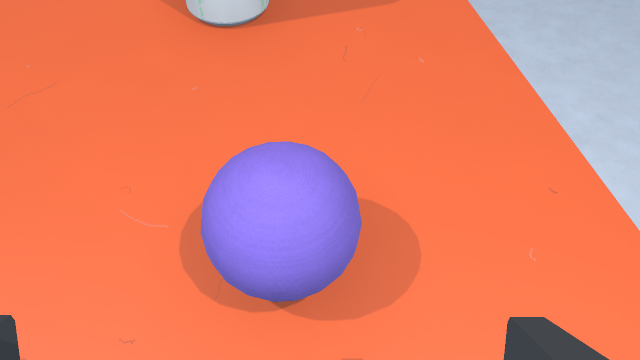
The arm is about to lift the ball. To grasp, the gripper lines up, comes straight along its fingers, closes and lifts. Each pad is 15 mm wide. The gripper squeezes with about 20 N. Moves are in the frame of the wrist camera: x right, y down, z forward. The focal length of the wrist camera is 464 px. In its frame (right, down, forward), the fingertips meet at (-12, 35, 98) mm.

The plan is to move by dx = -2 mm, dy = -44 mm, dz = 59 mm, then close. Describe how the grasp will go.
It slips out of the fingers as they lift.

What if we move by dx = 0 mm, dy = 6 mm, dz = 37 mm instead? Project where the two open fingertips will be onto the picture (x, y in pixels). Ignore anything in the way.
(102, 323) and (453, 324)
